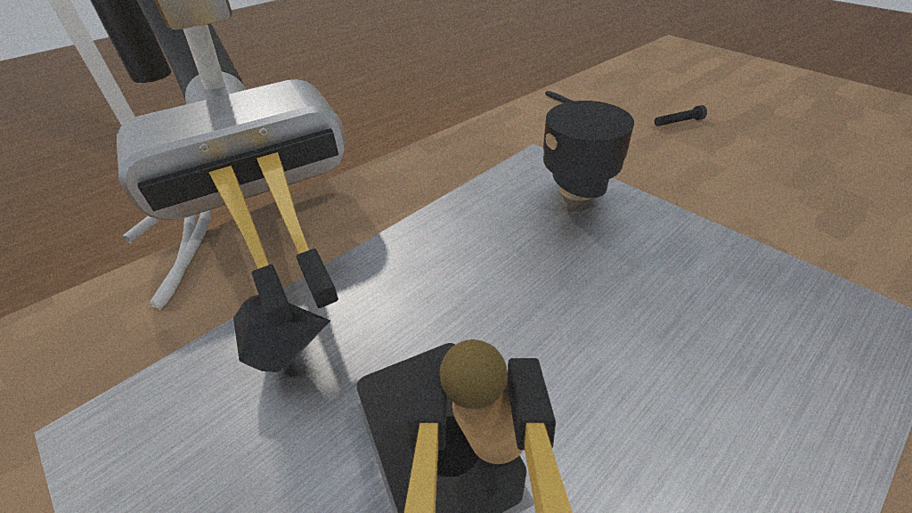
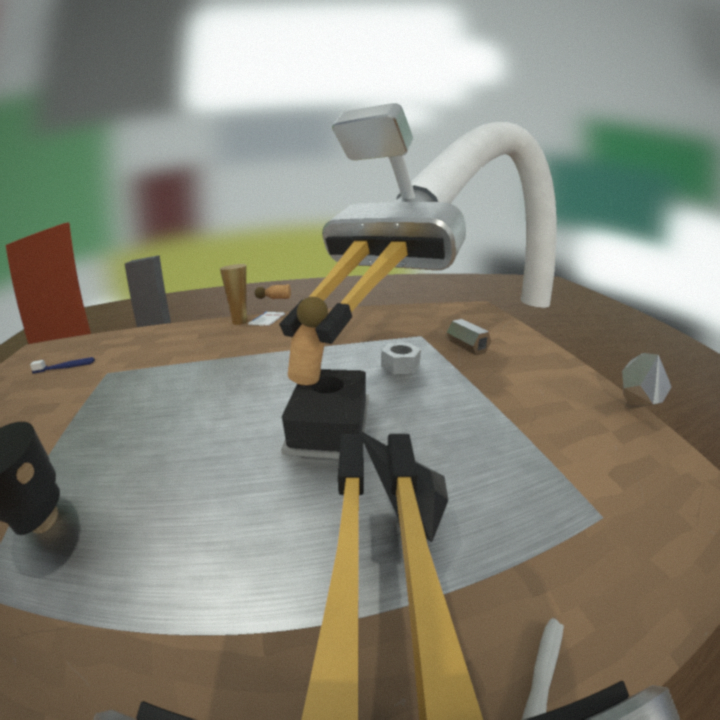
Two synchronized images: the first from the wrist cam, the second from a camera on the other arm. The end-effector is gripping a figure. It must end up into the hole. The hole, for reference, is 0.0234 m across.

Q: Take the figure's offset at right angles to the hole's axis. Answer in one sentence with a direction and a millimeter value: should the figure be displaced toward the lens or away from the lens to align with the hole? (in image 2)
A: It should be displaced 9 mm toward the lens.

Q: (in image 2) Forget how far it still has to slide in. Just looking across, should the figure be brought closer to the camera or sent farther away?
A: closer

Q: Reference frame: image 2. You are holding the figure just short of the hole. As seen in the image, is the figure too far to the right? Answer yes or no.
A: No

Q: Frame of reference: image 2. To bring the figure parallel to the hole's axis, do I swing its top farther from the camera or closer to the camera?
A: Farther

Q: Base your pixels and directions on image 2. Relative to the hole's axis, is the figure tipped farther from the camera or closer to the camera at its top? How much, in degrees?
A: 2° closer

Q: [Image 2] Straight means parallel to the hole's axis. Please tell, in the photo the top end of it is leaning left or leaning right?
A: right

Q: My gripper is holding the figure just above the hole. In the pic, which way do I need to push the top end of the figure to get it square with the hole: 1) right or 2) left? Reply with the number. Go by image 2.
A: 2
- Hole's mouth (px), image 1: (450, 445)
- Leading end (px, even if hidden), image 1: (498, 432)
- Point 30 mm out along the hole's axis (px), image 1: (445, 405)
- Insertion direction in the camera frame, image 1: [0.04, 0.73, 0.68]
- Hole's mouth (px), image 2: (327, 384)
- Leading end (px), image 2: (303, 376)
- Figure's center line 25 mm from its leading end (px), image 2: (307, 345)
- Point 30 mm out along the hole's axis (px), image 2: (324, 345)
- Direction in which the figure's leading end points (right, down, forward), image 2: [-0.20, 0.88, 0.44]
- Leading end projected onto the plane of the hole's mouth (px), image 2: (303, 380)
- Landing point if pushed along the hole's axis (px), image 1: (498, 436)

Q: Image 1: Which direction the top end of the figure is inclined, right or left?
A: It is inclined to the left.

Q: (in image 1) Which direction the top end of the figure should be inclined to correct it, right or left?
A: It should be inclined to the right.

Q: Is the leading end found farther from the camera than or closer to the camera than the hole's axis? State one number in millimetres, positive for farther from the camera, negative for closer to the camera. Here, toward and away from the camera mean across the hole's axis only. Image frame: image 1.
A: 3

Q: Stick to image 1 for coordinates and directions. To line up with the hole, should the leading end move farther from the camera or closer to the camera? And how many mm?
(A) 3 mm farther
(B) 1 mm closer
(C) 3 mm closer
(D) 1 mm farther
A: C
